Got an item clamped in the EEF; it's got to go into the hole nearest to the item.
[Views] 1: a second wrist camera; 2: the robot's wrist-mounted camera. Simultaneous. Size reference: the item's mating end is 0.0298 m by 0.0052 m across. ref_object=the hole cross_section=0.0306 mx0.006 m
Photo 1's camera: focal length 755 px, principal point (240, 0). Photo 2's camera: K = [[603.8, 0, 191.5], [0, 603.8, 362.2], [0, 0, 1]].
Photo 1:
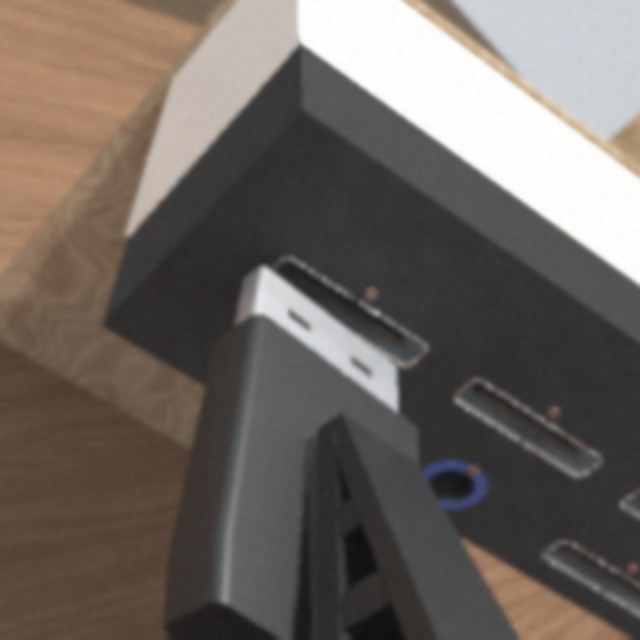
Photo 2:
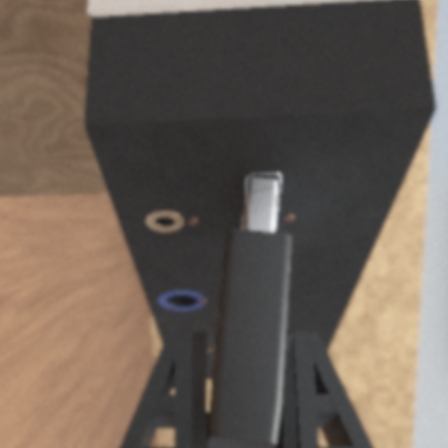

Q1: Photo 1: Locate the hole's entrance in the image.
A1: (347, 313)
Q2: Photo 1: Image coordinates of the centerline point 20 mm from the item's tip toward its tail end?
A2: (312, 442)
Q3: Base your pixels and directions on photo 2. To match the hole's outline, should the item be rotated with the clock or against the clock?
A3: against
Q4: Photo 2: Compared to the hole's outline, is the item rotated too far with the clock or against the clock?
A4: with
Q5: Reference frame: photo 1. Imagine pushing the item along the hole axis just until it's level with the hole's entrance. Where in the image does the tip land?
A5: (320, 304)
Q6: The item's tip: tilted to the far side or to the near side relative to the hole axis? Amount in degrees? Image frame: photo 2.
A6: 2° to the far side
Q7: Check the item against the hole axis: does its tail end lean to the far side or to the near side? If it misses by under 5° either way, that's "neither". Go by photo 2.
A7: neither
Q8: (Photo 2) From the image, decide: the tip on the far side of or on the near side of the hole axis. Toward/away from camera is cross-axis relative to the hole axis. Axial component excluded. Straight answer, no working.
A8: near side
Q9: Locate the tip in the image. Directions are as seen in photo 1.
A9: (321, 324)
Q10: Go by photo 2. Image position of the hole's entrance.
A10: (260, 218)
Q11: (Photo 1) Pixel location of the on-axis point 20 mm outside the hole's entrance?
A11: (356, 421)
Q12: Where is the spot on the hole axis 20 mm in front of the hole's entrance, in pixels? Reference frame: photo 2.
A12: (264, 307)
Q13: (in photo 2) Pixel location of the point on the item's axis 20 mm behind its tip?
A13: (247, 316)
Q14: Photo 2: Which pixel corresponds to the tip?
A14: (254, 224)
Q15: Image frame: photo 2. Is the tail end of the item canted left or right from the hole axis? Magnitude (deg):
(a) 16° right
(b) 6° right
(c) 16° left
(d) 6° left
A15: d
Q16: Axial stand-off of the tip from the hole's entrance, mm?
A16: 4.1 mm
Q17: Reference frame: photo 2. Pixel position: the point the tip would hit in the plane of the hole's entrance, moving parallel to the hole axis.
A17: (254, 205)
